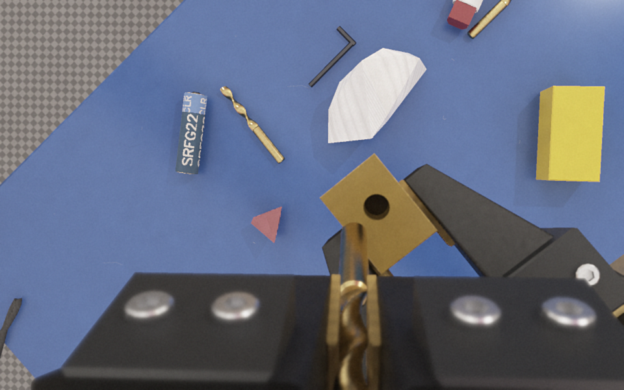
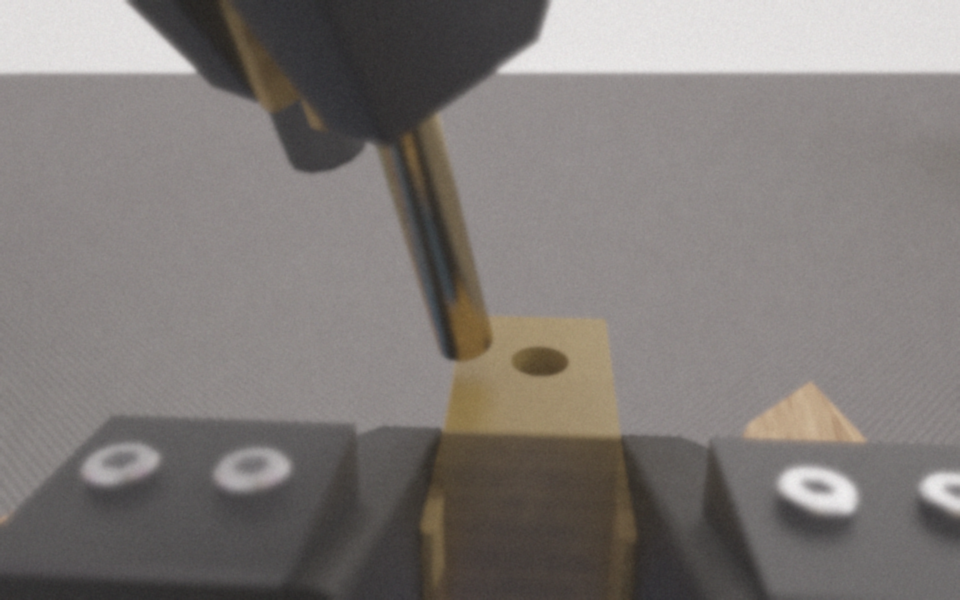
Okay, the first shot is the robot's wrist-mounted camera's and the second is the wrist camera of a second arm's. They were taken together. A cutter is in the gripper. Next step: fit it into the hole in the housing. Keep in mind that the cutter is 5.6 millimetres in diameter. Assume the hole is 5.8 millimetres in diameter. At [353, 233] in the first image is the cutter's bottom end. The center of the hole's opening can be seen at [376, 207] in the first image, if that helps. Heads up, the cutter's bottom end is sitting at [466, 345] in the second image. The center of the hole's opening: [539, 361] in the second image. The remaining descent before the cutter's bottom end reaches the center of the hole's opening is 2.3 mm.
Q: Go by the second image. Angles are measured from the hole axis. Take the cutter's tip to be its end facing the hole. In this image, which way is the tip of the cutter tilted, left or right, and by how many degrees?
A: Right, 10.0 degrees

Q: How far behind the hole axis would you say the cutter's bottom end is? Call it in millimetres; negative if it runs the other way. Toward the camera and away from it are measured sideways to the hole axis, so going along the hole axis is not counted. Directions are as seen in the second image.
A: -1

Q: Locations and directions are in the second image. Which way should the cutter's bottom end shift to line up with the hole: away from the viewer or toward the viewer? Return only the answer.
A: Away

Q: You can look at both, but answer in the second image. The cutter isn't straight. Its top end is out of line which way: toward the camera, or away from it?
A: toward
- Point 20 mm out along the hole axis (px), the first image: [376, 214]
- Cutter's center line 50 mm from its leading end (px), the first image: [353, 383]
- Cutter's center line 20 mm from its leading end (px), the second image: [419, 176]
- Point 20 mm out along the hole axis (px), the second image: [546, 170]
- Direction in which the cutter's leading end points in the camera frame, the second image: [0.18, 0.74, 0.65]
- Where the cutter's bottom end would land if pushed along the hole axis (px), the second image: [466, 365]
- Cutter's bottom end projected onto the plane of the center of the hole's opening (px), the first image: [354, 231]

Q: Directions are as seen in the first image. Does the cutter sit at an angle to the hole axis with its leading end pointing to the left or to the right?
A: Left

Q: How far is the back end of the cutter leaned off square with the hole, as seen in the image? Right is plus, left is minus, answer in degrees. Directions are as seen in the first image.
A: 2.0°
